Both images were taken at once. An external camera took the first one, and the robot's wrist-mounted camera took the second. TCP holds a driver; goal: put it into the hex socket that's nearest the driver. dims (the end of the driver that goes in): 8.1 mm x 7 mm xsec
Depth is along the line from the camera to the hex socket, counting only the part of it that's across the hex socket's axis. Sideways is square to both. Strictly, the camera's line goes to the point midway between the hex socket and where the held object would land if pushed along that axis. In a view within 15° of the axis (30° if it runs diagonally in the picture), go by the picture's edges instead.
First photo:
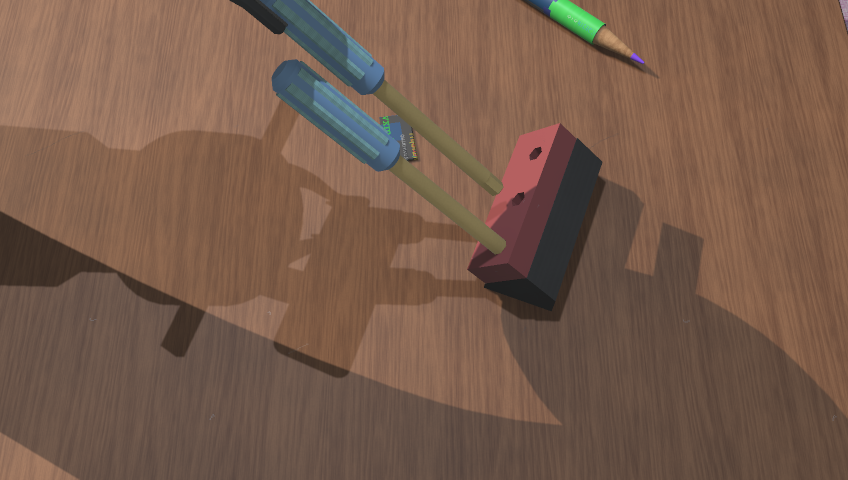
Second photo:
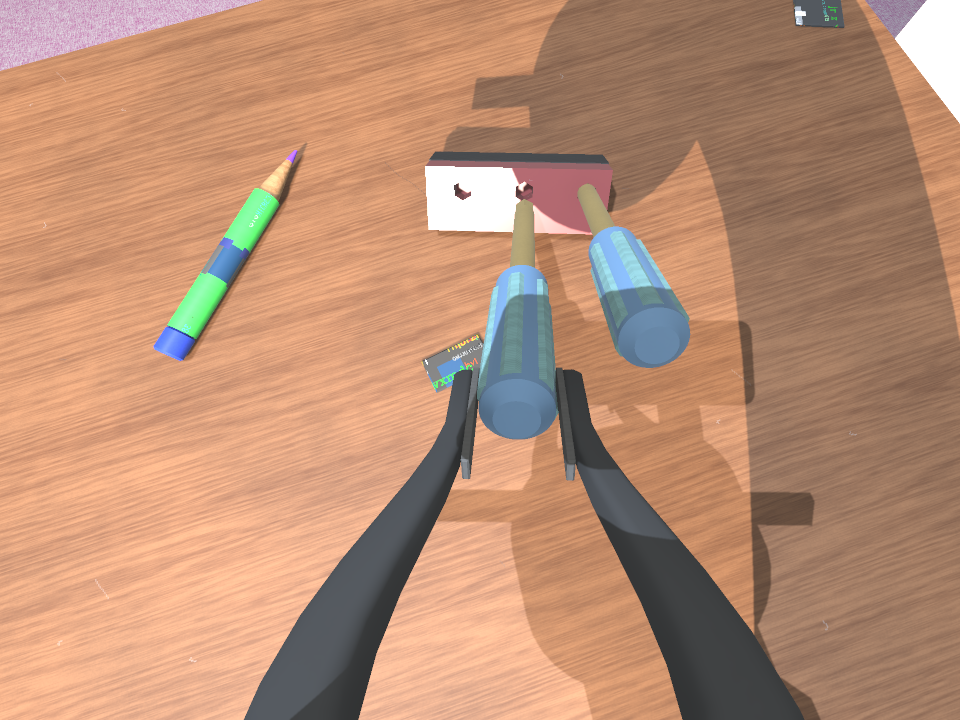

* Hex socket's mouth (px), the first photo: (518, 199)
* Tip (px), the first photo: (498, 189)
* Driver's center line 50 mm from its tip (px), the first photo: (424, 126)
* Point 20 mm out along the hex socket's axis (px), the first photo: (490, 175)
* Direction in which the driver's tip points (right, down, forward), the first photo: [0.70, 0.55, 0.45]
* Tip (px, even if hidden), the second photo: (524, 208)
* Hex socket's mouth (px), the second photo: (524, 191)
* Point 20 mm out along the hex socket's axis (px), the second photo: (524, 204)
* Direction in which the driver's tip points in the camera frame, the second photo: [0.09, -0.55, 0.83]
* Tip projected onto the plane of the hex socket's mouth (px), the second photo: (524, 202)
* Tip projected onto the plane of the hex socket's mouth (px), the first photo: (511, 201)

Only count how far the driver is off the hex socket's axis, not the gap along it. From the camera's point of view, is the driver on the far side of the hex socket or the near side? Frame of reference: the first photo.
The far side

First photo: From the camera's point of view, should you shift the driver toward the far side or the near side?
The near side

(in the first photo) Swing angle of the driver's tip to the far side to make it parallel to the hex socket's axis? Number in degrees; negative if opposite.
1

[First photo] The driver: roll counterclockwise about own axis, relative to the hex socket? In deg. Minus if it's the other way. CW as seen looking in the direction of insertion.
6

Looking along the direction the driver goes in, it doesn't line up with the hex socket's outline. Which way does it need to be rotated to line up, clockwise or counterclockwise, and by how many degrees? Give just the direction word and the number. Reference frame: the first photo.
clockwise 6

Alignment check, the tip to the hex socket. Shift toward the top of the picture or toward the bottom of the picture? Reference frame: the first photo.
Up

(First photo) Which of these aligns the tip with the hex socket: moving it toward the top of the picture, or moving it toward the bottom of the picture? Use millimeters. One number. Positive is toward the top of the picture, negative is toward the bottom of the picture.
3

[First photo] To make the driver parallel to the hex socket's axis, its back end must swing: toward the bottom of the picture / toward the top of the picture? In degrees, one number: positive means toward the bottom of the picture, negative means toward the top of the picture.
0

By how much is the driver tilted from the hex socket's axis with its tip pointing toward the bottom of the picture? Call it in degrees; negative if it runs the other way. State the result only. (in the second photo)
-1

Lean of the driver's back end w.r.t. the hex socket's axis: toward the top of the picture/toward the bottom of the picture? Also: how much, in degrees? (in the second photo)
Down, 1°

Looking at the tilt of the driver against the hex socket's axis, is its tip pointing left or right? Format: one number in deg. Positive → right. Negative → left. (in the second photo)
1
